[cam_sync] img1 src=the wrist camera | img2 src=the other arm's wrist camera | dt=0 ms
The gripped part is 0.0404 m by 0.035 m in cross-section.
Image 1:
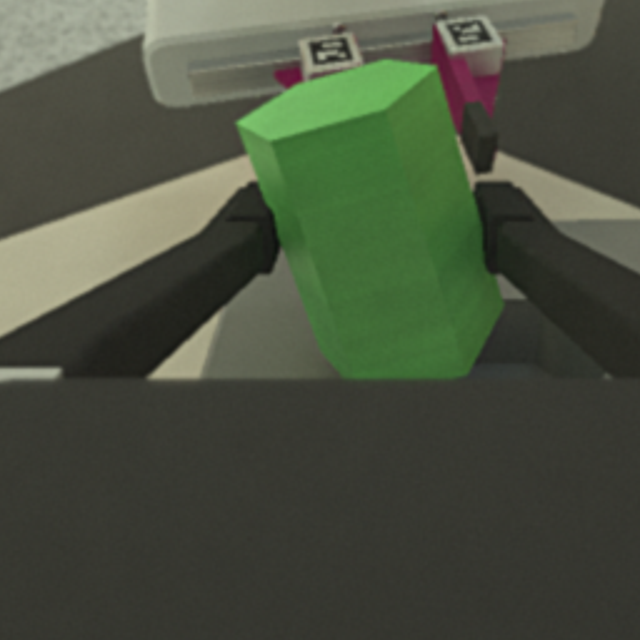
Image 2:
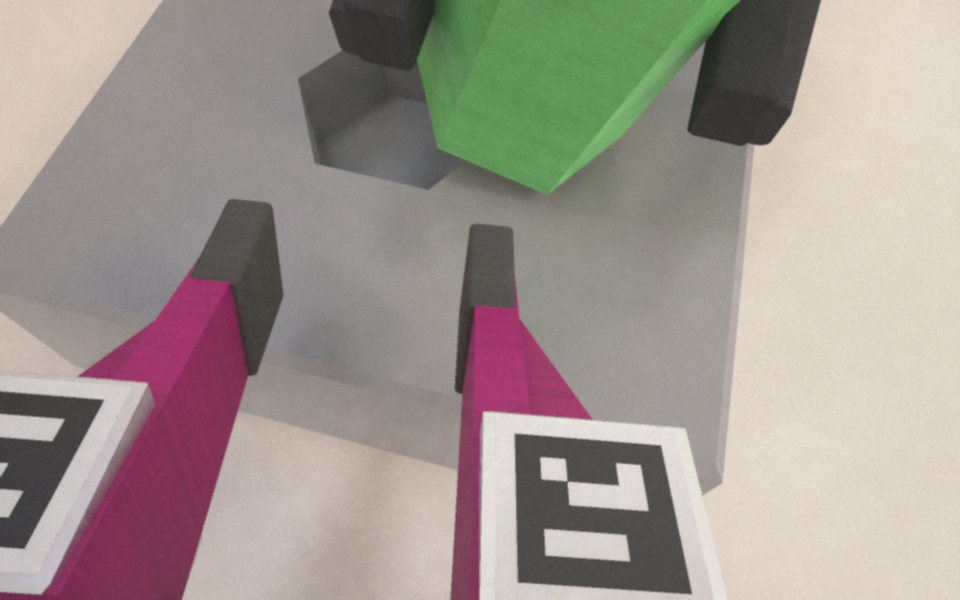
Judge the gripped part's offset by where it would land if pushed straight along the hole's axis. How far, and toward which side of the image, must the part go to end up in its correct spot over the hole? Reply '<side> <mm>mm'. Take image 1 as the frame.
right 21.8mm

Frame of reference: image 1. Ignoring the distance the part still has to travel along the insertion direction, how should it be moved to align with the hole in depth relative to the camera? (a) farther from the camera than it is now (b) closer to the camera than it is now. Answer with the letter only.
a

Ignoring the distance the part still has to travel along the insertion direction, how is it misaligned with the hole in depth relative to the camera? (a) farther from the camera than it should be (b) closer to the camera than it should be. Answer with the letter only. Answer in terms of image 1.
b

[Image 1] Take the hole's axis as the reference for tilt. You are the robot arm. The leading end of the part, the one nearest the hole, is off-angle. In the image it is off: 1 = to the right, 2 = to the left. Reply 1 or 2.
1

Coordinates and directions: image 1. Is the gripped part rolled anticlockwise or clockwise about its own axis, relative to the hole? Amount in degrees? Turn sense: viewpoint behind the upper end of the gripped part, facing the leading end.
Clockwise, 1°

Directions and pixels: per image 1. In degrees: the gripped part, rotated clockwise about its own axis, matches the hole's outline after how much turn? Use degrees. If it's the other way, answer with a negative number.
-1

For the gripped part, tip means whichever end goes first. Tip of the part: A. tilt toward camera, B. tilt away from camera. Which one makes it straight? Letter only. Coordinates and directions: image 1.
B
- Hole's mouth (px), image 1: (513, 354)
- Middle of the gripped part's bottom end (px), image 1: (411, 328)
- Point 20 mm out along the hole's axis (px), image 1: (519, 277)
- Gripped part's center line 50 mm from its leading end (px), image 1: (341, 113)
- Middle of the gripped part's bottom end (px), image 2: (519, 92)
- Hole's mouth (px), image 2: (403, 101)
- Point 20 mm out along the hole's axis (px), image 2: (393, 14)
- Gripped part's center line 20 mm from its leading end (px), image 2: (563, 15)
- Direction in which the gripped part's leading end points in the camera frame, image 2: [-0.28, 0.31, 0.91]
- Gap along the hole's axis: 7.9 mm
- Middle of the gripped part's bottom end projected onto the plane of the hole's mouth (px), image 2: (516, 123)
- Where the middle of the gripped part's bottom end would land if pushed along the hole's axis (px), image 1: (410, 358)
